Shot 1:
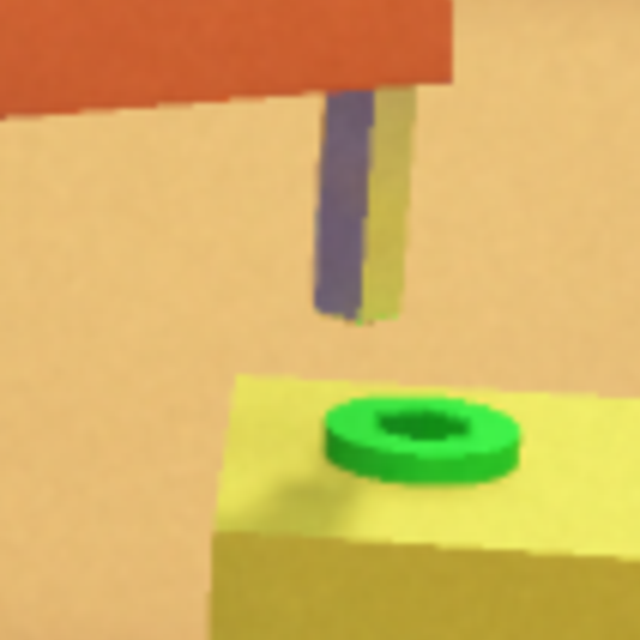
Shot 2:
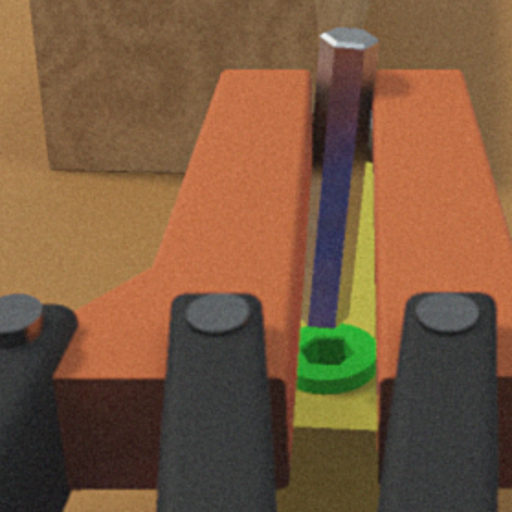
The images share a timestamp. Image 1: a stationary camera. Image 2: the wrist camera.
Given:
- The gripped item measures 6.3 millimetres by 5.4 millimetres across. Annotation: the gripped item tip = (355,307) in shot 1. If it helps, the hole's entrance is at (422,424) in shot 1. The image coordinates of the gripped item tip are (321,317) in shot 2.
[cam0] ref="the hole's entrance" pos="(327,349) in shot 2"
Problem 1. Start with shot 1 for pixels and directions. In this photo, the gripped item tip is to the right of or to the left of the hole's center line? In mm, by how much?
4.6 mm left
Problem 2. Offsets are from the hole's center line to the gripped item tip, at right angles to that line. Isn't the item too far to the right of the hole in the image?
No
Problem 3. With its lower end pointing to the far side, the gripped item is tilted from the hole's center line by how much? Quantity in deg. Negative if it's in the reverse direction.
+6.7
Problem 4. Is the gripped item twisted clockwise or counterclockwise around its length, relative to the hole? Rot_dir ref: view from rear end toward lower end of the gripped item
counterclockwise
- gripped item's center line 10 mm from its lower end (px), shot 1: (365,160)
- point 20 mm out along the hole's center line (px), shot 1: (443,118)
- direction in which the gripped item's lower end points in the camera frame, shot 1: [0.02, 0.91, 0.41]
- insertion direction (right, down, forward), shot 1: [0.00, 0.95, 0.31]
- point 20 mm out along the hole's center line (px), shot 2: (322,201)
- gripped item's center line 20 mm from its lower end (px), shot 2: (337,160)
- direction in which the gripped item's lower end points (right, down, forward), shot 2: [-0.10, 0.93, 0.36]
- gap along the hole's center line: 7.5 mm
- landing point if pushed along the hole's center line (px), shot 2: (323,372)
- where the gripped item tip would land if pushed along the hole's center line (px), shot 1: (348,420)
